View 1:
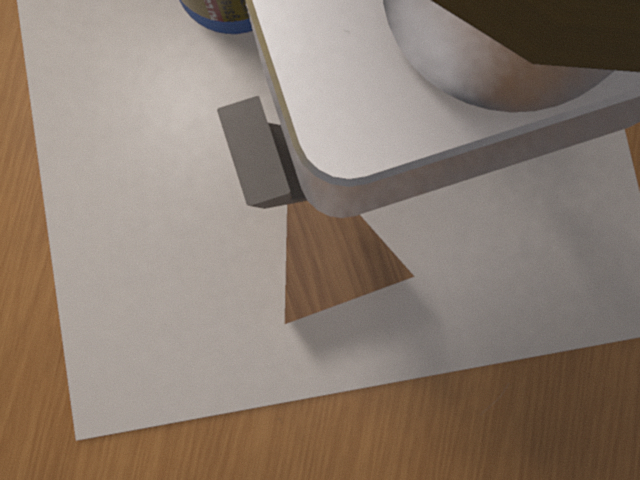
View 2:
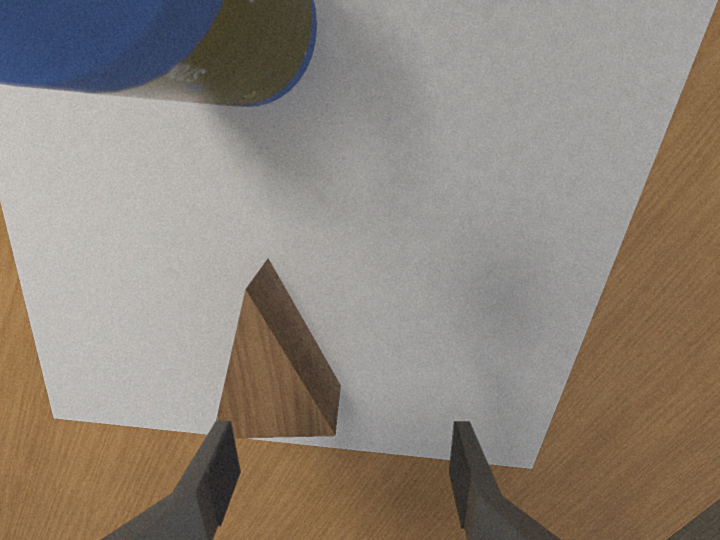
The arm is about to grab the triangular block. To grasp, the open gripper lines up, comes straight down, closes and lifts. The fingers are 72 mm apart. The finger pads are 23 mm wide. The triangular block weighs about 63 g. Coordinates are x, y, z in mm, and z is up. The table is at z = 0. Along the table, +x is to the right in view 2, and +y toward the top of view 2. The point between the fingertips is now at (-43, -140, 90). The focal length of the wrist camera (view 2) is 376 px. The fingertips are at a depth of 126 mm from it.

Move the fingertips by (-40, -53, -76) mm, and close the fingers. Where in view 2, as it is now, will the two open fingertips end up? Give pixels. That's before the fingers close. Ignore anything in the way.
(222, 408) and (345, 408)

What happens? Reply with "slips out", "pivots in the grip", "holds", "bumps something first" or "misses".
holds
